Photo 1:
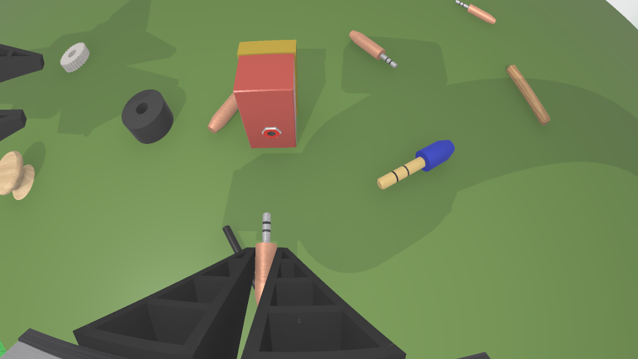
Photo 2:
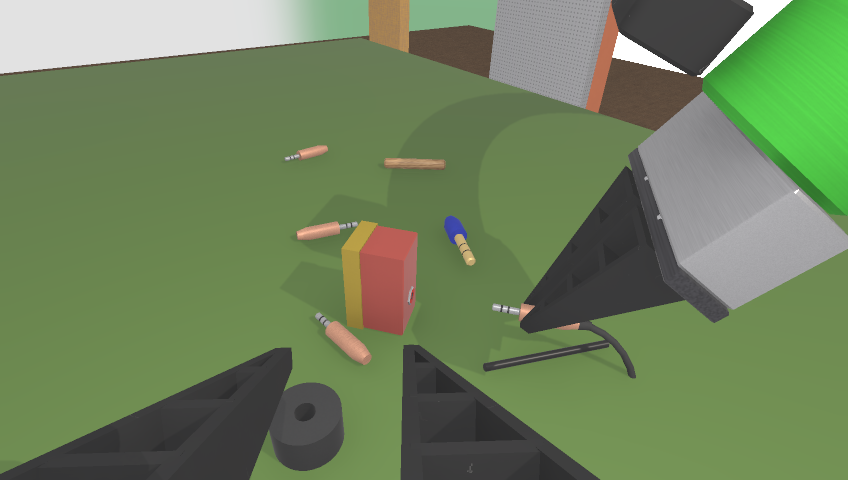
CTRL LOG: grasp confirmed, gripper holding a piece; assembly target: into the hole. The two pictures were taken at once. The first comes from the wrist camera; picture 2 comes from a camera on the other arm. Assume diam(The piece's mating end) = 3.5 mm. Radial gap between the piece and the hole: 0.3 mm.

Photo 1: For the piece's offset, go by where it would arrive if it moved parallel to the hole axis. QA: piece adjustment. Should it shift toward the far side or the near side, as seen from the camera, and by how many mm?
Far side, 3.7 mm
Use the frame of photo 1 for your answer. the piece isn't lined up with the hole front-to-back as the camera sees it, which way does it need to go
back, away from the camera
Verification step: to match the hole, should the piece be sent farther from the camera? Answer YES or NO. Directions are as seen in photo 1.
YES
